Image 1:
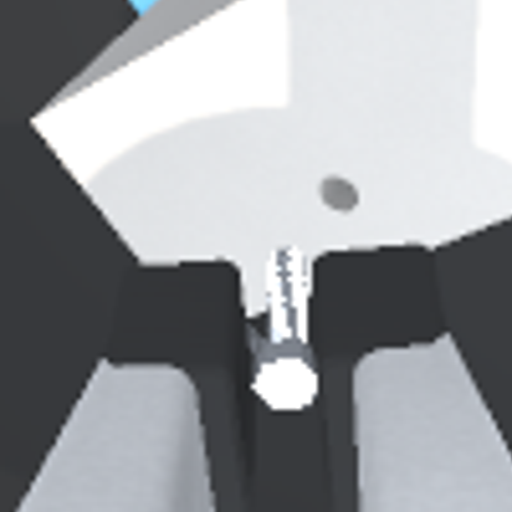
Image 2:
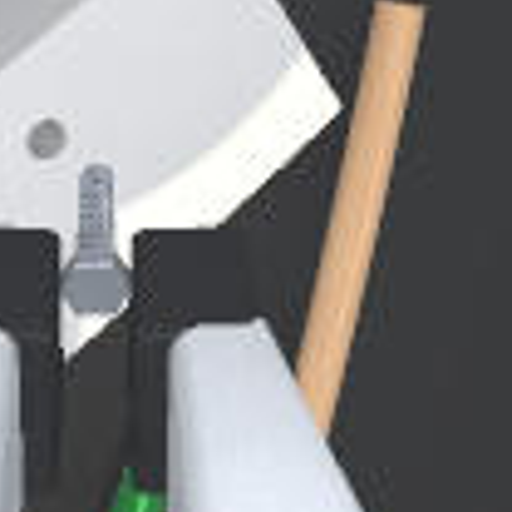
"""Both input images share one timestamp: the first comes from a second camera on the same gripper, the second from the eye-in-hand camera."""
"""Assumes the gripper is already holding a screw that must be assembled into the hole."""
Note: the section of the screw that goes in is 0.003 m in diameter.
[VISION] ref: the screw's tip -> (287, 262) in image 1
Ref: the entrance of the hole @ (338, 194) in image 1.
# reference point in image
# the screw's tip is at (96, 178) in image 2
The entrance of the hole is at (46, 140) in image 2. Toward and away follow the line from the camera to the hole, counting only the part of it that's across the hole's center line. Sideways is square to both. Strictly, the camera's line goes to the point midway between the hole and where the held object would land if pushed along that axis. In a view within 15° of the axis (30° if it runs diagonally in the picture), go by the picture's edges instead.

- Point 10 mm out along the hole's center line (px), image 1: (291, 261)
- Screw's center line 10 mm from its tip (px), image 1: (287, 326)
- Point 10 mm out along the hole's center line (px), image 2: (93, 172)
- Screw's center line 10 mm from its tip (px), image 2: (96, 237)
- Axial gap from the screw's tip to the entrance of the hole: 10.6 mm
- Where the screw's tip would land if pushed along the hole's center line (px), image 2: (47, 143)
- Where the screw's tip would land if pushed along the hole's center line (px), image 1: (338, 191)
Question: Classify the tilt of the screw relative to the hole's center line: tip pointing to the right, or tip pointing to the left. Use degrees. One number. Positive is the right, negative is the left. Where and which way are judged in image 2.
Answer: +25
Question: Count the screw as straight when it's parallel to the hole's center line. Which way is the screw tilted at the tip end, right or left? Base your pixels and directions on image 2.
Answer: Right
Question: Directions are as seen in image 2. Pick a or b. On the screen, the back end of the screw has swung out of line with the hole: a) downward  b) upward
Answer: a
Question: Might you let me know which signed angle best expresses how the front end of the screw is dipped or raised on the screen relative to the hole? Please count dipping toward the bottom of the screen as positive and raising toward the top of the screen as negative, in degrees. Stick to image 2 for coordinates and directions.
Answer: -8°
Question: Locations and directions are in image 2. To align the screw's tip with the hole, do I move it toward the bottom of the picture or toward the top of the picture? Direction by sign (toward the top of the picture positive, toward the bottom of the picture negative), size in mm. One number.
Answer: +0.3
